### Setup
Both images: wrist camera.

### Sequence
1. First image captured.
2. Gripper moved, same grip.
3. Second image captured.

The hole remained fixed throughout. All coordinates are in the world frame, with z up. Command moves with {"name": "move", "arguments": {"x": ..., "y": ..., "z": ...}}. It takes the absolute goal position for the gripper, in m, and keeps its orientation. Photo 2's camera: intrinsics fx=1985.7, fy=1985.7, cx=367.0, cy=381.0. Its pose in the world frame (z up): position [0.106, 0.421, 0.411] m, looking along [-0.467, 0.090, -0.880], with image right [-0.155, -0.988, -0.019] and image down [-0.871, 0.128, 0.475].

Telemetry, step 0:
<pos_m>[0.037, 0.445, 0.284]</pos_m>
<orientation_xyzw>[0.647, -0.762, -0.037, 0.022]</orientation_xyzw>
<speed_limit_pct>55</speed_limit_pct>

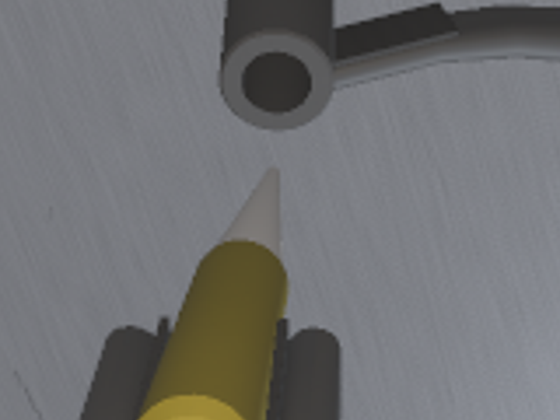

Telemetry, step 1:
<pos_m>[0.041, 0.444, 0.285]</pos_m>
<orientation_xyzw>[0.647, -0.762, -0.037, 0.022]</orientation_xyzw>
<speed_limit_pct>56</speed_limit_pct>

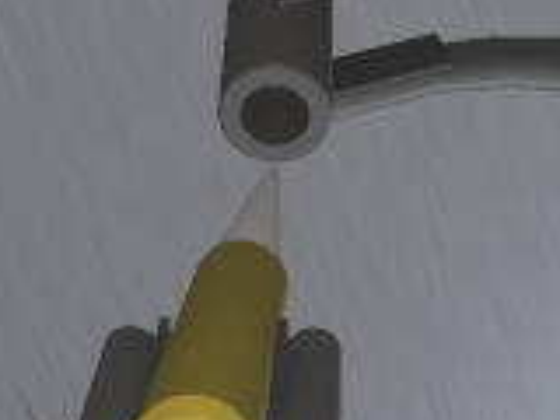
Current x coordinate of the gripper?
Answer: 0.041
